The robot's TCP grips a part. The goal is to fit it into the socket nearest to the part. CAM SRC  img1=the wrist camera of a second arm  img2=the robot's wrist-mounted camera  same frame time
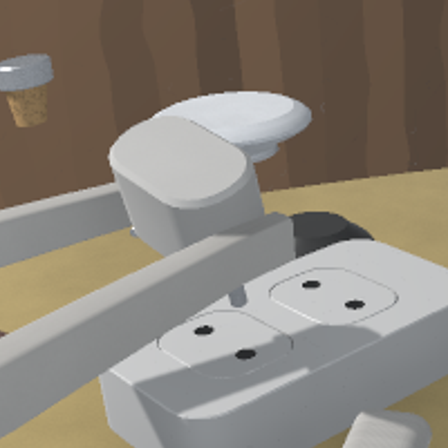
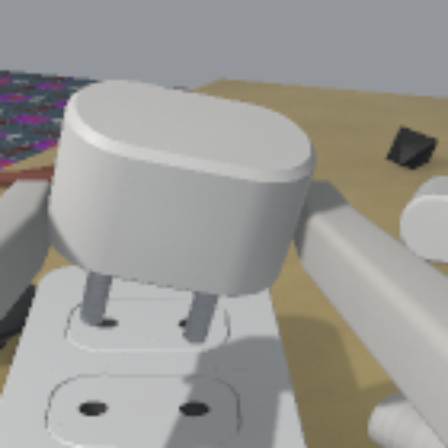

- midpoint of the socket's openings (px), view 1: [224, 342]
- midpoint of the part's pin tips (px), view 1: [216, 285]
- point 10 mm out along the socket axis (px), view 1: [220, 309]
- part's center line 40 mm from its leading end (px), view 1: [181, 168]
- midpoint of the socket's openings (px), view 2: [143, 409]
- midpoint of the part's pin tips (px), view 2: [142, 329]
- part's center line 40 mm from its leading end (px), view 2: [189, 144]
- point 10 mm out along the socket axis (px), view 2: [142, 362]
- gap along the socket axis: 17.1 mm
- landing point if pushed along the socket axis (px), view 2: [143, 410]
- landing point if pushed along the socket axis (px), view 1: [223, 342]

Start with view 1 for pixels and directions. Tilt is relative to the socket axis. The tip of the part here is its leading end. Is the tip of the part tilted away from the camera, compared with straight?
Yes
